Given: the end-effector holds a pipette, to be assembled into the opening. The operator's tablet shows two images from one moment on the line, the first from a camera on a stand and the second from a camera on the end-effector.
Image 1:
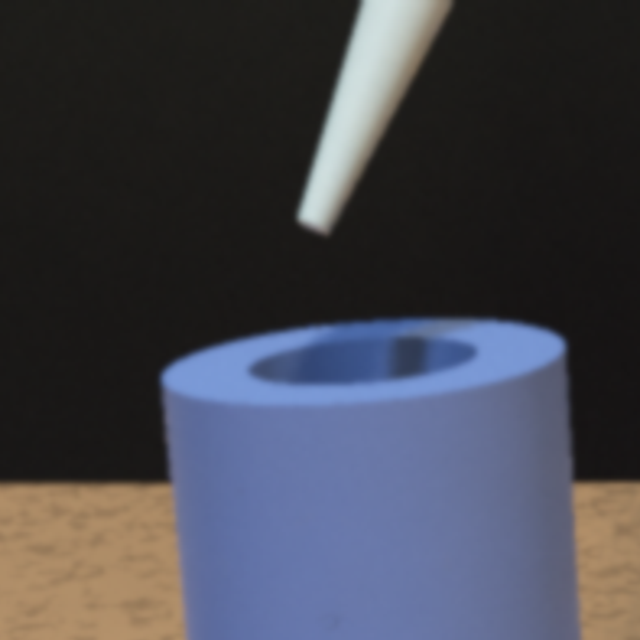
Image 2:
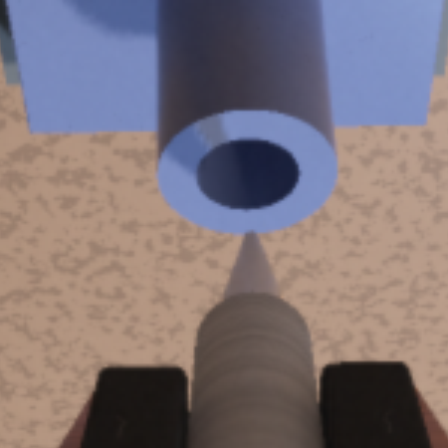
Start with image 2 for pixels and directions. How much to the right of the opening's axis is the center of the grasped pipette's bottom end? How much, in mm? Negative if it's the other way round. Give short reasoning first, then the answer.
Tip at (251, 237), opening at (247, 175)
Gap along the axis ≈ 8.9 mm
Pushed straight in, it lands at (249, 189)
Its miss has a component of 0.6 px right
Scale that way ≈ 7.11 px/mm
Offset = 0.6 / 7.11 = 0.1 mm
Answer: 0.1

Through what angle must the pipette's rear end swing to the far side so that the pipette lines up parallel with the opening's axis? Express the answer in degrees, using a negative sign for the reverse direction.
33

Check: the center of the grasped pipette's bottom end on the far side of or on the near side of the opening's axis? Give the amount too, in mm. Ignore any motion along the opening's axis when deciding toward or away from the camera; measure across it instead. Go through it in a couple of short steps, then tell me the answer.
Image 2: tip at (251, 237), opening at (247, 175)
Image 1: tip at (313, 226), opening at (362, 360)
Let g be the gap along the axis, d the offset away from image 2's camera, and s the offset to the right in image 2
s ≈ 0.1 mm
In image 2 it looks 8.5 mm out along the axis: 0.74 g + 0.68 d = 8.5
In image 1 it looks 8.4 mm out along the axis: 0.98 g - 0.1 d - 0.16 s = 8.4
Solving: g = 8.9 mm, d = 2.8 mm
Answer: Far side, 2.8 mm
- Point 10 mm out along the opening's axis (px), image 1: (350, 200)
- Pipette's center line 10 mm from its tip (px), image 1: (375, 75)
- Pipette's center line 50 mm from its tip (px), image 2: (254, 378)
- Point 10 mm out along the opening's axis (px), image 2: (250, 230)
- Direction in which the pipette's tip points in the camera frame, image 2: [-0.02, -0.39, 0.92]
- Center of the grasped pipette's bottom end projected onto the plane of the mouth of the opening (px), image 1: (324, 369)
